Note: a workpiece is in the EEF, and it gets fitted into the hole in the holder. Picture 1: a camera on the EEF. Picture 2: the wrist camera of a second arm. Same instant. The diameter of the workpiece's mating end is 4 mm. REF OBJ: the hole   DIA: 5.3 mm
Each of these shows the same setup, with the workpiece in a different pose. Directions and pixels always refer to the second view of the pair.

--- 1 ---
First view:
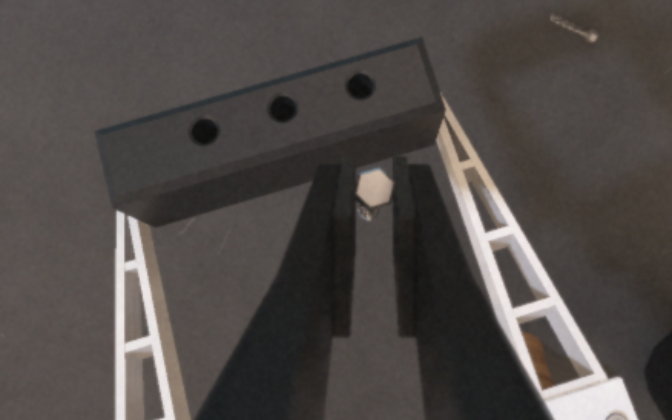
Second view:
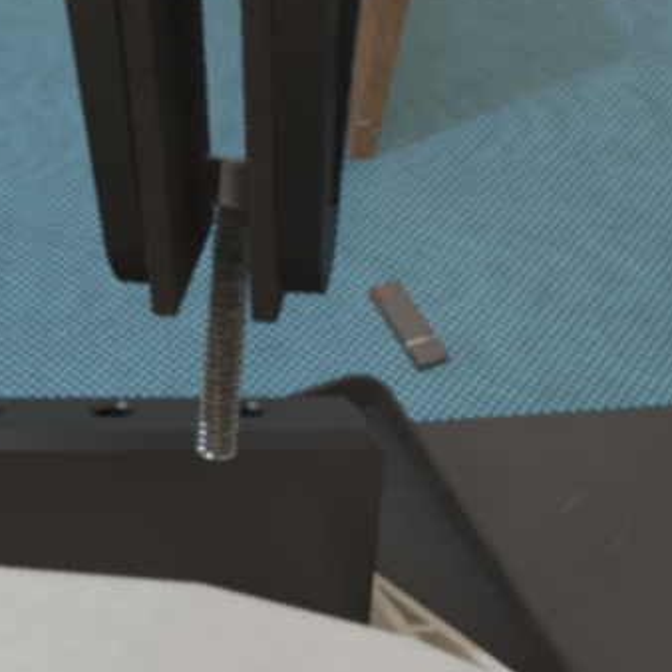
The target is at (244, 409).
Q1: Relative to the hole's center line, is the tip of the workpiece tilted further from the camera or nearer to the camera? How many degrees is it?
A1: 0°
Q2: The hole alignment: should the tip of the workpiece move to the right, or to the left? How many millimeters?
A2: 2.9 mm right

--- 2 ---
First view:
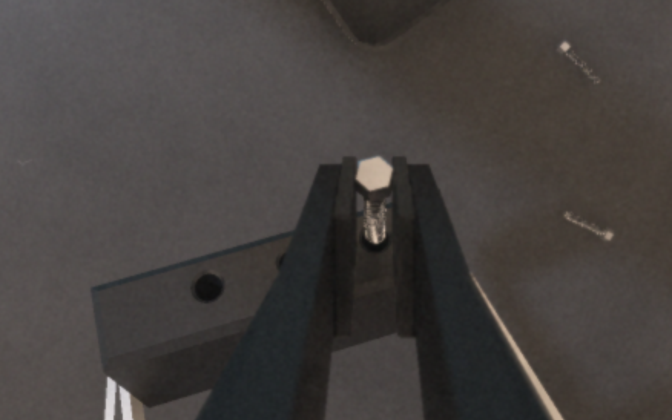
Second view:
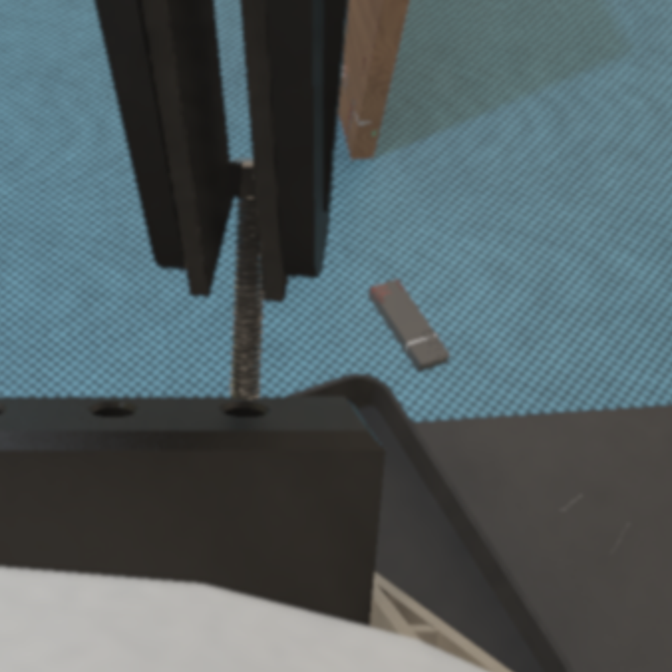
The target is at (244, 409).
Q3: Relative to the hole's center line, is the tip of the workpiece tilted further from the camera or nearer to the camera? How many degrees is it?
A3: 0°
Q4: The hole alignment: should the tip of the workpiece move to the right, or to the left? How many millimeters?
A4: 0.0 mm
